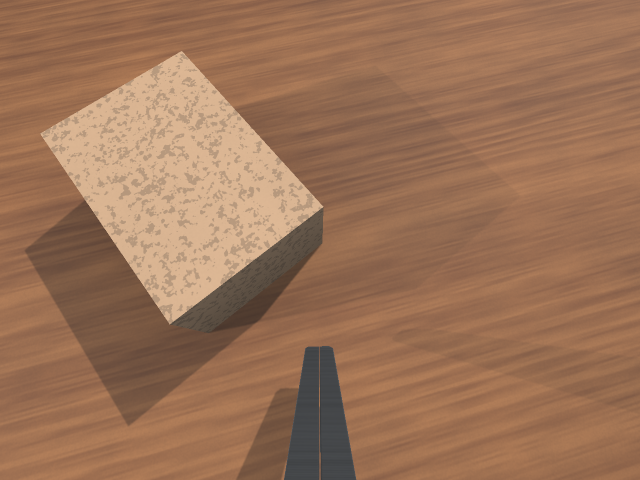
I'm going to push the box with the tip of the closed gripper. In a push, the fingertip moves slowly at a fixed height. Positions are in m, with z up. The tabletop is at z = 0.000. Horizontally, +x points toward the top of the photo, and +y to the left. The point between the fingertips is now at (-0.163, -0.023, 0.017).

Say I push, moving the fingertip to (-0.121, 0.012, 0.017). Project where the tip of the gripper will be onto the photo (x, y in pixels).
(231, 239)

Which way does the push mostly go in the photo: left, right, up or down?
up

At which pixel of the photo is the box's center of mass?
(195, 193)

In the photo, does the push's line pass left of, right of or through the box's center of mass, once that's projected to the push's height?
Through it

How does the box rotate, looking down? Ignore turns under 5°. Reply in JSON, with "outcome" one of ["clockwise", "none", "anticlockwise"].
{"outcome": "none"}

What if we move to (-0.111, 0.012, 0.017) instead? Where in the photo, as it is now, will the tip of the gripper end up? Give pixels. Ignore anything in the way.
(235, 217)

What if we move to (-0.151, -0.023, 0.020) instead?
(319, 314)
